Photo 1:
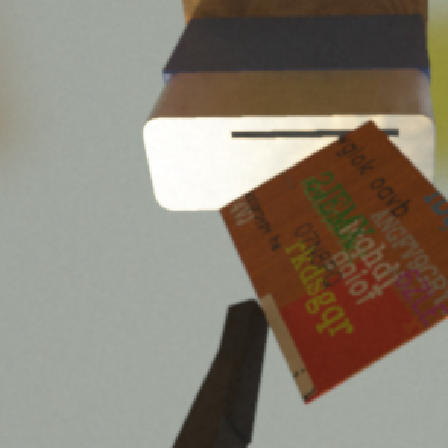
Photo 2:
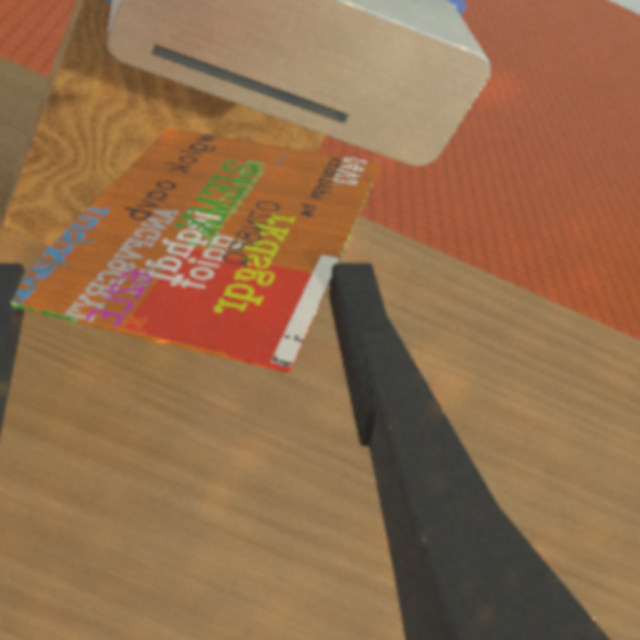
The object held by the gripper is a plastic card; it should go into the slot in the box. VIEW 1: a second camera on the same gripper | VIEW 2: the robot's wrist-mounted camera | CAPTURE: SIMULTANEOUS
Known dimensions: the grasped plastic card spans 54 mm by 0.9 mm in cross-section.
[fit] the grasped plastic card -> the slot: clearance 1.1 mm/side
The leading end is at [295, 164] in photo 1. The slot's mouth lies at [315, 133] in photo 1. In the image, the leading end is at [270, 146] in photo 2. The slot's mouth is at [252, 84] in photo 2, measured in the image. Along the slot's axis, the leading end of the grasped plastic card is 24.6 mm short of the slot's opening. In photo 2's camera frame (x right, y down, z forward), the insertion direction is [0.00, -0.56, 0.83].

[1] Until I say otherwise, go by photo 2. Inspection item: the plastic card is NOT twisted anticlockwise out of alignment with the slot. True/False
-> False
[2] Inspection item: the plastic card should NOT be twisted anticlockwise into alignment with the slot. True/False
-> True
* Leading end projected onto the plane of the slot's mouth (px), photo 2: [262, 99]
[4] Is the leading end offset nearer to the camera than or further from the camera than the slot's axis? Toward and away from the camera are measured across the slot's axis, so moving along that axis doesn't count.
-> Further
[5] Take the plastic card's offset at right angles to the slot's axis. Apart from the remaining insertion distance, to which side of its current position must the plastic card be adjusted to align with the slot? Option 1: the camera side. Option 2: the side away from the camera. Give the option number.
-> 1
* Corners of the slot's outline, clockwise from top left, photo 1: [230, 130], [399, 128], [399, 136], [231, 139]
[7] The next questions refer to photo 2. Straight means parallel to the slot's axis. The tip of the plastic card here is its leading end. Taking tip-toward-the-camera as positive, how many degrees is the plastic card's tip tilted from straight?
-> -11 degrees
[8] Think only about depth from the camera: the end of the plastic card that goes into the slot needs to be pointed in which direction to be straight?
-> Toward the camera
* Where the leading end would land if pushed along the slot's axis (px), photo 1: [301, 126]
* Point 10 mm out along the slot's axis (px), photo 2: [254, 102]
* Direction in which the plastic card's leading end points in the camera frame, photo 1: [-0.37, -0.49, 0.79]
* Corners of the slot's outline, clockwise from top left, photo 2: [154, 43], [349, 114], [344, 124], [150, 54]
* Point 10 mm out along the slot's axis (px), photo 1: [313, 148]
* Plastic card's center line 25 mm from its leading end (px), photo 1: [322, 203]
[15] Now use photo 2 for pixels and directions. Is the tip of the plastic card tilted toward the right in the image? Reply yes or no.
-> yes
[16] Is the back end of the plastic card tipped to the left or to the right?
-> left
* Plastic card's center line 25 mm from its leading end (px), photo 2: [240, 188]
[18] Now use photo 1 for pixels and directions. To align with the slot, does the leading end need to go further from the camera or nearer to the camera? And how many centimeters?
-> Further, 0.20 cm
